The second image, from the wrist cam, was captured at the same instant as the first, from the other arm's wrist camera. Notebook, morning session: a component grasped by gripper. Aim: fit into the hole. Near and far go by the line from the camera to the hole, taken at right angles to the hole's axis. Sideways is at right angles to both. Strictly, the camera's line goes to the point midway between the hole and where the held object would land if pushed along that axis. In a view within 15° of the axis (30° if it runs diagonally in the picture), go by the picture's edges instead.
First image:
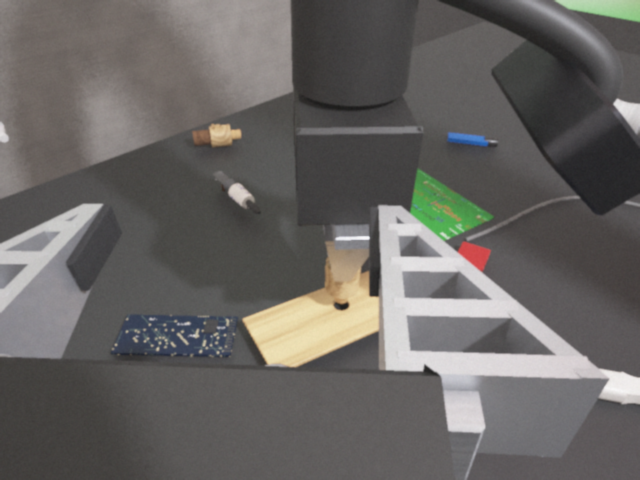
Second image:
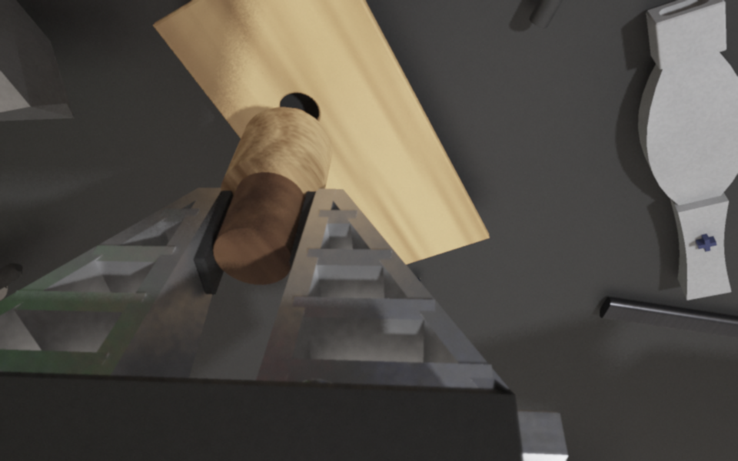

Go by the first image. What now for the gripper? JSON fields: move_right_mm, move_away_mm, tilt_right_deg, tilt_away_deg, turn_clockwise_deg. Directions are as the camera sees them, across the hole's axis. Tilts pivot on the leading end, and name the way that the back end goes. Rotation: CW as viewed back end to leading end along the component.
{"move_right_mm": 0.1, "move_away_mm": 0.0, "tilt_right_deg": 0, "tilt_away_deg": 0, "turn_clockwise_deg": 0}
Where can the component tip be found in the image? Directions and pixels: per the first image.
(341, 298)
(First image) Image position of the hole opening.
(341, 304)
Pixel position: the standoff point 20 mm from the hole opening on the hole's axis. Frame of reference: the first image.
(342, 277)
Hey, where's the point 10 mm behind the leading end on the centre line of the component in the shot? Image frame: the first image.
(342, 285)
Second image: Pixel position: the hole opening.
(298, 112)
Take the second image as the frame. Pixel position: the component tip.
(295, 123)
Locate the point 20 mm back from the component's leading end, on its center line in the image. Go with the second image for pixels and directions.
(277, 180)
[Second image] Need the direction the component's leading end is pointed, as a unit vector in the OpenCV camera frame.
[0.07, -0.66, 0.74]
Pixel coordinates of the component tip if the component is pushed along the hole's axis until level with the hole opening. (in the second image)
(298, 112)
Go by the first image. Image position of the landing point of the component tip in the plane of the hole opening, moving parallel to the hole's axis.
(341, 304)
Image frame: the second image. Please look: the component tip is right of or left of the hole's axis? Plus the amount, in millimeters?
0.1 mm right
